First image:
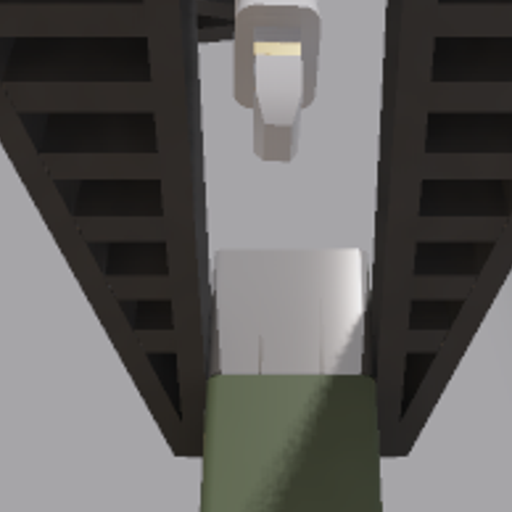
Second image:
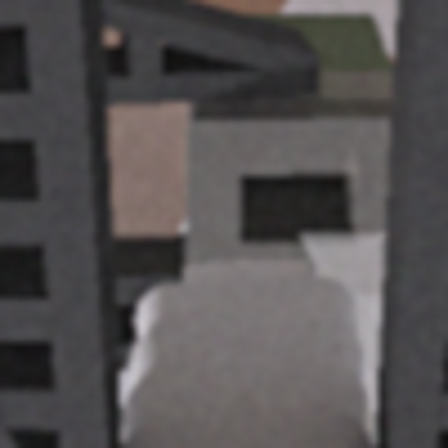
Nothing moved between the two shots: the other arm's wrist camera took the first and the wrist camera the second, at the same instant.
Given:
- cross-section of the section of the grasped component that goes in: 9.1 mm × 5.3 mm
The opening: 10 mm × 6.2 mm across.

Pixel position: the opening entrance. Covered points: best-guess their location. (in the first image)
(291, 316)
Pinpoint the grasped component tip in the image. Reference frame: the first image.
(277, 143)
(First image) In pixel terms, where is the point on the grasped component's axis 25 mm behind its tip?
(275, 12)
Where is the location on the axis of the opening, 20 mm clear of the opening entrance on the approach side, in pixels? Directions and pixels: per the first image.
(291, 190)
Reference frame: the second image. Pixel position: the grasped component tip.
(249, 280)
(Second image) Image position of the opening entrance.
(298, 209)
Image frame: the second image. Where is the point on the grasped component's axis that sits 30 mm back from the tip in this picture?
(248, 431)
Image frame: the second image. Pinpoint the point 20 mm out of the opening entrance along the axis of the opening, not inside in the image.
(310, 288)
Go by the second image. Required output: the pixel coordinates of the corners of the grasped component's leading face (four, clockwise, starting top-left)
(212, 262), (283, 258), (285, 297), (215, 301)
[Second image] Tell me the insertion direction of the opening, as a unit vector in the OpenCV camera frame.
[0.00, -0.43, 0.90]
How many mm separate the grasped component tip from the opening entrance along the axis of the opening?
22.5 mm
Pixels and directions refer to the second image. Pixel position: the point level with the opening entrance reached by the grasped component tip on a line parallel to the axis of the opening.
(242, 192)
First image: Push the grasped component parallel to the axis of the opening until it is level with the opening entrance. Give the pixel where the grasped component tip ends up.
(276, 283)
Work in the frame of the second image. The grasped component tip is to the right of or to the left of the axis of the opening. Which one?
Left
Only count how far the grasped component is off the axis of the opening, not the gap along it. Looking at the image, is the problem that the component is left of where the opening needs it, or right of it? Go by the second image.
It's left of it.
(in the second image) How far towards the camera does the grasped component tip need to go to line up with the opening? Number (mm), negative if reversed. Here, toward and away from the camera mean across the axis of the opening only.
-2.1
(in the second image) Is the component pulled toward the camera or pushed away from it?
pulled
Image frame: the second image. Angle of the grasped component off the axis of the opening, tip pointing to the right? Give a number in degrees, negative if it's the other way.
1
